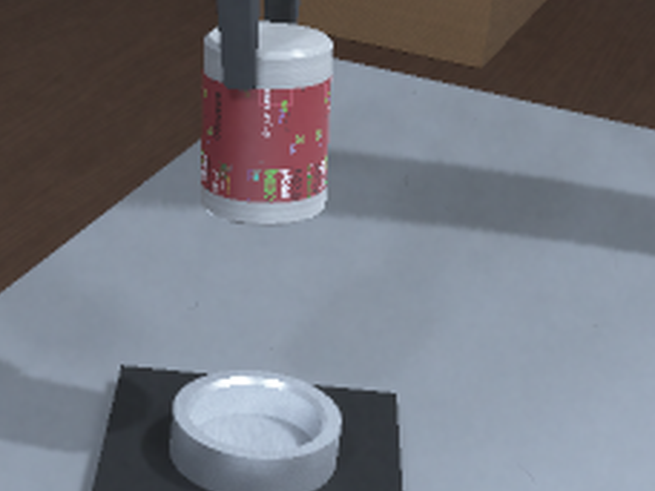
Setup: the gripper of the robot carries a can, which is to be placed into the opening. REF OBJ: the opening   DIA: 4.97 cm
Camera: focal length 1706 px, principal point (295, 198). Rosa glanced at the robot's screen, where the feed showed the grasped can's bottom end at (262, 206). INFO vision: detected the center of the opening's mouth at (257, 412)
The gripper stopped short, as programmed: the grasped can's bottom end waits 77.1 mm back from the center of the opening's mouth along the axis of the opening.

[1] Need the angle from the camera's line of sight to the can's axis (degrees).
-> 70°

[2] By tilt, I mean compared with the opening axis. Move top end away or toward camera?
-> toward

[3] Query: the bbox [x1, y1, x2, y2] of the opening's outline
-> [193, 379, 321, 447]

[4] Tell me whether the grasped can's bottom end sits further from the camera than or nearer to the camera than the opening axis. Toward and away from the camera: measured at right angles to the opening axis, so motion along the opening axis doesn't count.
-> further

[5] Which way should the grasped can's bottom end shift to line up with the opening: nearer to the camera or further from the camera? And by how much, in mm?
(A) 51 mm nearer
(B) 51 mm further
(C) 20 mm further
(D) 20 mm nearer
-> D

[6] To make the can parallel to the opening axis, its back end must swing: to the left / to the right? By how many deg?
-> right, 4°

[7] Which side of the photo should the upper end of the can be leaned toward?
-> The right.

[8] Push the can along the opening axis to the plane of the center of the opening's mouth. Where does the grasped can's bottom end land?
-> (243, 384)

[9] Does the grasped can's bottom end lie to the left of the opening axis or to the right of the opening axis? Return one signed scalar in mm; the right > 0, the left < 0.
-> -6

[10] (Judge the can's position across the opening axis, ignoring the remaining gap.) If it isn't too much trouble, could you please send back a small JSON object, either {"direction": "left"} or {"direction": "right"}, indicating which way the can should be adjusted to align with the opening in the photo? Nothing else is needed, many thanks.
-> {"direction": "right"}

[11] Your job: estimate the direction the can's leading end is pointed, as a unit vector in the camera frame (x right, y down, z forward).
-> [-0.04, 0.94, 0.34]

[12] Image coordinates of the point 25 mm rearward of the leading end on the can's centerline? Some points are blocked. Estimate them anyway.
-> (264, 143)
